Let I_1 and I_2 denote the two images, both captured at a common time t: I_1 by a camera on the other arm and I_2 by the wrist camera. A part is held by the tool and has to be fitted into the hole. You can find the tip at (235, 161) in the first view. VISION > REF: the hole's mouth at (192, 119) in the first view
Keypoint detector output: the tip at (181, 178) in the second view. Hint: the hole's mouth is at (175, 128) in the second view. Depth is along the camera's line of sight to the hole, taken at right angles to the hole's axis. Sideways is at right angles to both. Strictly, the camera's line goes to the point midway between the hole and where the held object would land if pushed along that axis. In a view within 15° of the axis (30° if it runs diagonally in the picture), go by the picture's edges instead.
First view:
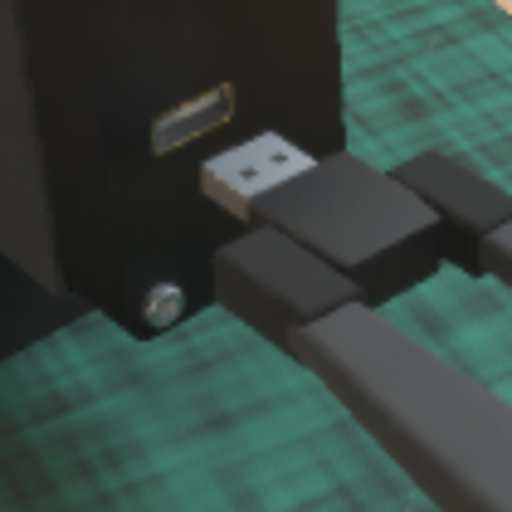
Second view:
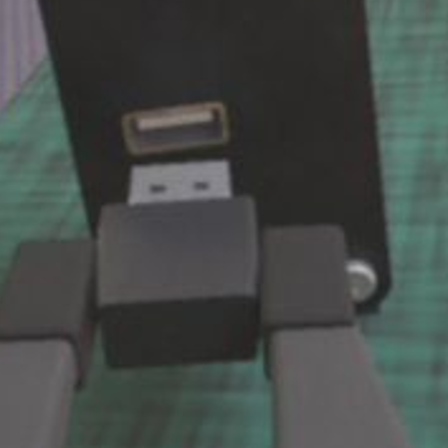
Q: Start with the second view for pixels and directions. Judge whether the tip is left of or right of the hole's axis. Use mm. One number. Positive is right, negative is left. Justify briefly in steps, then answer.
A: Tip at (181, 178), hole at (175, 128)
Gap along the axis ≈ 8.4 mm
Pushed straight in, it lands at (183, 147)
Its miss has a component of 8.6 px right
Scale that way ≈ 7.6 px/mm
Offset = 8.6 / 7.6 = 1.1 mm
Answer: 1.1

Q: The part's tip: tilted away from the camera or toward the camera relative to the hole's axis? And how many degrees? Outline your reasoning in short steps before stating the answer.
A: If it were straight, the part would be seen about 30° from end-on
It's seen about 32° from end-on
Its tail end leans 32 - 30 = 2° away from the camera, so its tip points toward the camera
Answer: toward, 2 degrees

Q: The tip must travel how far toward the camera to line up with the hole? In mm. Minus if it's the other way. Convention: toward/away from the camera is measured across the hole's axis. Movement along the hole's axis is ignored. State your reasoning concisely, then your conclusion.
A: The second view: tip at (181, 178), hole at (175, 128)
The first view: tip at (235, 161), hole at (192, 119)
Let g be the gap along the axis, d the offset away from the second view's camera, and s the offset to the right in the second view
s ≈ 1.1 mm
In the second view it looks 6.2 mm out along the axis: 0.46 g + 0.89 d - 0.01 s = 6.2
In the first view it looks 7.9 mm out along the axis: 0.73 g + 0.42 d + 0.54 s = 7.9
Solving: g = 8.5 mm, d = 2.6 mm
Answer: 2.6

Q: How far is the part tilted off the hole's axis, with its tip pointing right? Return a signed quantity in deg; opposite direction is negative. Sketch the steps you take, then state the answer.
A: Tip at (181, 178)
30 mm back along its center line: (179, 329)
If it were straight, that would be at (171, 322)
The difference has a component of 8.1 px right
At about 9.64 px/mm, that's 8.1 / 9.64 = 0.8 mm
Its tail end leans asin(0.8 / 30) = 2° that way, so its tip points left
Answer: -2

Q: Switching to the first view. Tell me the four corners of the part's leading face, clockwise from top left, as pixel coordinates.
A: (200, 163), (270, 130), (270, 158), (200, 192)

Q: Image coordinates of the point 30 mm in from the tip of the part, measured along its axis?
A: (392, 268)

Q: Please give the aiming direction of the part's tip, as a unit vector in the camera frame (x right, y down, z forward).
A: [-0.67, -0.40, 0.63]

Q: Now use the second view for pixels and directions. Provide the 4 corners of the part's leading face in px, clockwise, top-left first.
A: (131, 166), (227, 160), (229, 190), (135, 197)

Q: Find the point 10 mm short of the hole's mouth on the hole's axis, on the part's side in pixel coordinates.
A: (172, 165)

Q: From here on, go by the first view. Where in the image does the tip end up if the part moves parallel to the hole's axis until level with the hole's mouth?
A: (197, 135)
